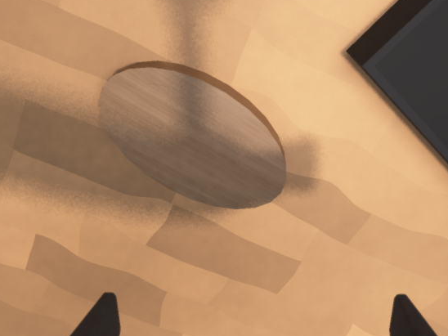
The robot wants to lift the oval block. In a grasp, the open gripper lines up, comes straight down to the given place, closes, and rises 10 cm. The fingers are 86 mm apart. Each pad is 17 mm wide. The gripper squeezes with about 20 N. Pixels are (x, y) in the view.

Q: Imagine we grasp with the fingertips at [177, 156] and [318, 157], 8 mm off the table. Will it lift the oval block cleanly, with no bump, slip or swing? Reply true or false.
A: false
